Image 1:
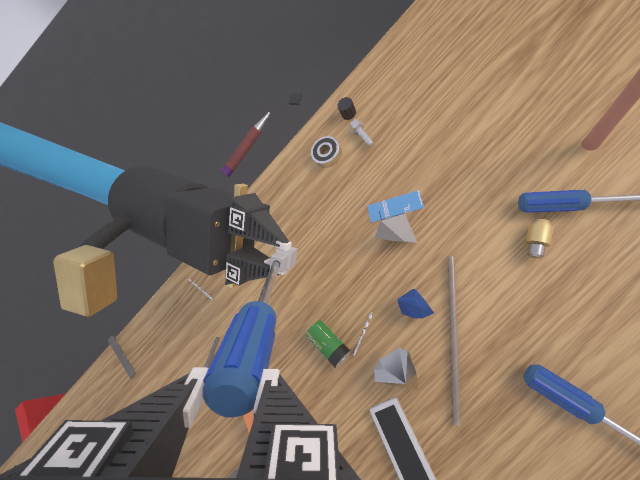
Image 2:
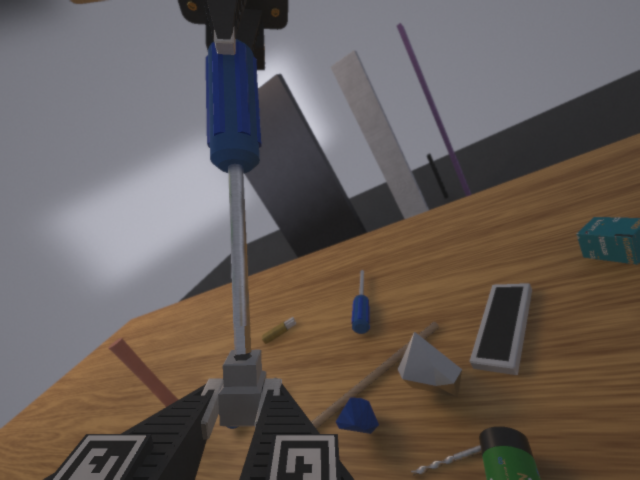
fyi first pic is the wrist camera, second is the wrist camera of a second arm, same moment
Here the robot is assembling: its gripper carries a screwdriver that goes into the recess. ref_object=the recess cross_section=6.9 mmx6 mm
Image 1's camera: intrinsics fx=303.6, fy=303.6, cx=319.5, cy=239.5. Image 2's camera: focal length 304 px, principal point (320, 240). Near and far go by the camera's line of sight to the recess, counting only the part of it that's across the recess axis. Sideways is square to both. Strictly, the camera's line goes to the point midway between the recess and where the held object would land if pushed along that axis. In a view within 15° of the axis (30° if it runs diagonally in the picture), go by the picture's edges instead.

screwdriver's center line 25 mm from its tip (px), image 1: (271, 278)
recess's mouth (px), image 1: (276, 264)
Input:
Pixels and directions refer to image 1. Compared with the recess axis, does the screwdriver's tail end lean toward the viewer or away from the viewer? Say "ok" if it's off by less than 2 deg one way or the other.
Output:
toward
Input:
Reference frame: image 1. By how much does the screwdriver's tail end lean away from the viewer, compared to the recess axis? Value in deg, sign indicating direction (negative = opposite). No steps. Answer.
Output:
-16
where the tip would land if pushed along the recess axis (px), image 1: (276, 264)
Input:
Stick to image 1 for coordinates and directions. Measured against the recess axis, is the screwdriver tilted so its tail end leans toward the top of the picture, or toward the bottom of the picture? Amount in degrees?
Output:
12 deg down
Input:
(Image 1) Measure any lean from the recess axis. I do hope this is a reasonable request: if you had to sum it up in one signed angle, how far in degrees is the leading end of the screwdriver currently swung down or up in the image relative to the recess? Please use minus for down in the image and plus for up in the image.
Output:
+12°
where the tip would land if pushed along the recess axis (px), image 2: (243, 356)
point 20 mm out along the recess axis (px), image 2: (240, 303)
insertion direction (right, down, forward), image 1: [0.33, -0.29, 0.90]
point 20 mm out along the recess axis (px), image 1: (263, 274)
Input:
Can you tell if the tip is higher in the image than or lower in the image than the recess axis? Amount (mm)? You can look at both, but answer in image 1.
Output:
0.0 mm
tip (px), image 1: (275, 264)
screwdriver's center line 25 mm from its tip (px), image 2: (240, 285)
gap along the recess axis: 1.0 mm
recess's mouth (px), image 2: (242, 356)
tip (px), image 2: (243, 354)
